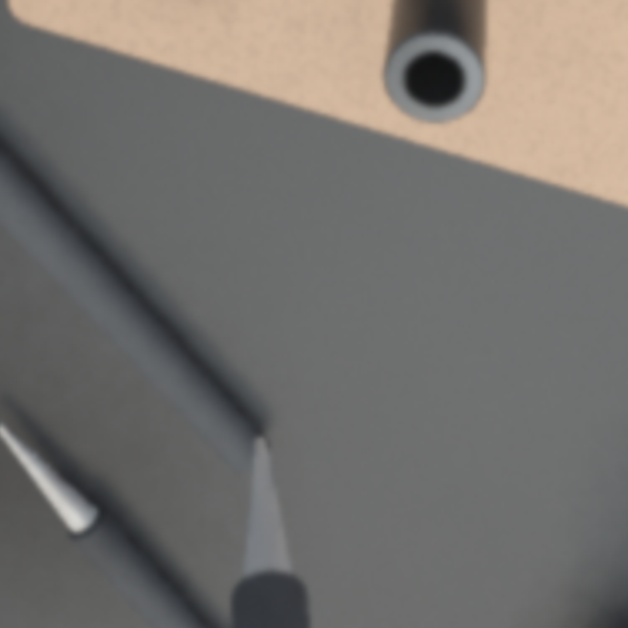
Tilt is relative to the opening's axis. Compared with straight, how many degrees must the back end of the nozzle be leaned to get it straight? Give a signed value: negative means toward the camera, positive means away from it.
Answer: +2°
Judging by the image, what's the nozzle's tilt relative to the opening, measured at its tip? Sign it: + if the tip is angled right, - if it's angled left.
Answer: -9°
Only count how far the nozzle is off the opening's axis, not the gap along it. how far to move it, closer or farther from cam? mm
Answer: closer, 30.6 mm
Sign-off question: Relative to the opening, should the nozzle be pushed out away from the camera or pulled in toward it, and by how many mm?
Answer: In toward the camera, 30.6 mm
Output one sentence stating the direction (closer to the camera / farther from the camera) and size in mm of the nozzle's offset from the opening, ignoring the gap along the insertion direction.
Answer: The nozzle is 30.6 mm farther from the camera.
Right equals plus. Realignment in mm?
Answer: 13.8 mm
